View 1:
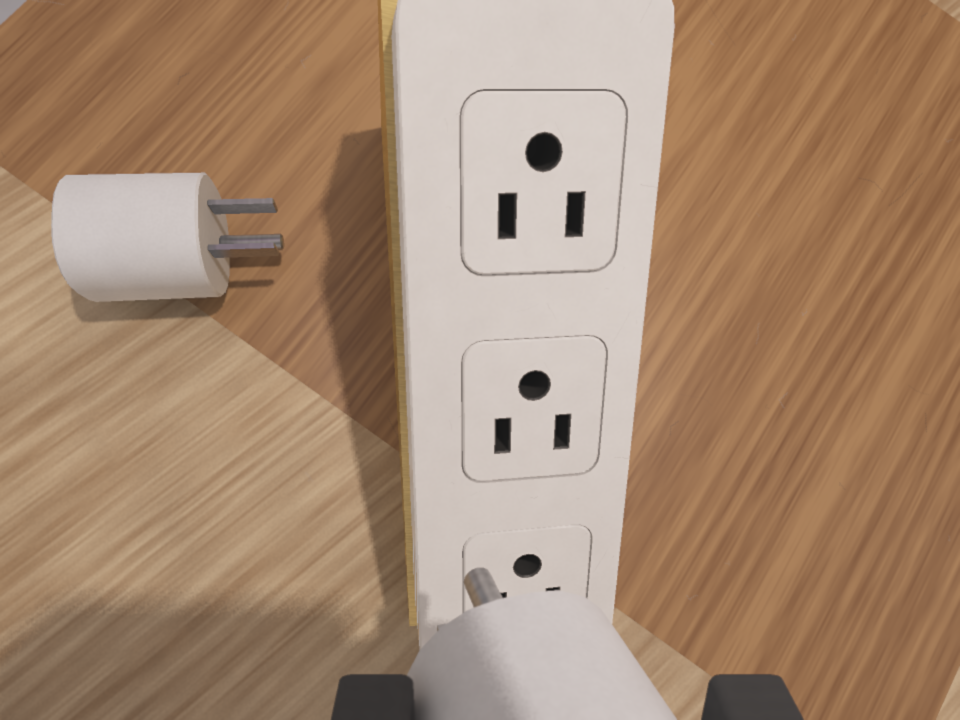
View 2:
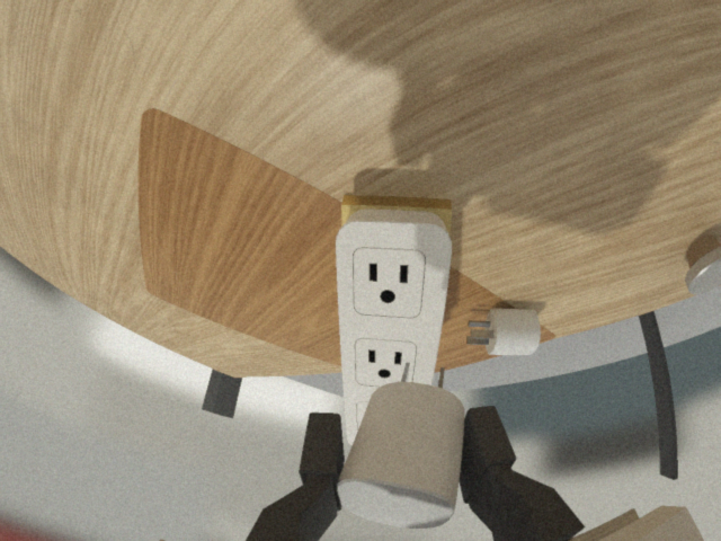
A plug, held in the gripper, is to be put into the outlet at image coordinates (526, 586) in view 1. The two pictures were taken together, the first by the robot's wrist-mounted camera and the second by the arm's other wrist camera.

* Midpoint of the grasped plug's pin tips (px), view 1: (476, 605)
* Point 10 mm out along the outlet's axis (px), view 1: (536, 618)
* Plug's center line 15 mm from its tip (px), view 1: (505, 673)
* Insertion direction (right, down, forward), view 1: [-0.14, -0.36, 0.92]
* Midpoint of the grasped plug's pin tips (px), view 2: (423, 380)
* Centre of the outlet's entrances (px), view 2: (388, 284)
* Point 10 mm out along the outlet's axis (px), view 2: (386, 295)
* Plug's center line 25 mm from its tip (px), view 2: (411, 433)
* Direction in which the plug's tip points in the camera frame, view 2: [0.28, -0.43, 0.86]
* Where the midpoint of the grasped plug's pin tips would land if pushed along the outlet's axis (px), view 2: (421, 333)
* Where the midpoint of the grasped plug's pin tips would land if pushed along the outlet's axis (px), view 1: (455, 503)
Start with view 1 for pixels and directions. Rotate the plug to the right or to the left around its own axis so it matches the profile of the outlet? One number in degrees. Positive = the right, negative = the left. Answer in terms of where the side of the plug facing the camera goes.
0
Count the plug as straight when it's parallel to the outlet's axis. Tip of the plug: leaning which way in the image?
Left
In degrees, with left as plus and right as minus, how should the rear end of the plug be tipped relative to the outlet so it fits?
+8°
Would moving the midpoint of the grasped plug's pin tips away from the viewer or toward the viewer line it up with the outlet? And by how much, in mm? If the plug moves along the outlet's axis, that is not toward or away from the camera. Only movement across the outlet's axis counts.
Away, 27 mm
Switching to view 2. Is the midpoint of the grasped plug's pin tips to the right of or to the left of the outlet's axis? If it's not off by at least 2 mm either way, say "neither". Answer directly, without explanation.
Right
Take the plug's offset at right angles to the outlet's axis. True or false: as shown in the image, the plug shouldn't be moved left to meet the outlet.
False
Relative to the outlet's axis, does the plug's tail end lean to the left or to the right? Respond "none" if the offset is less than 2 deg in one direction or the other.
Left
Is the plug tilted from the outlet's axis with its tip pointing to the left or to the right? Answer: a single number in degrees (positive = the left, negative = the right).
-8
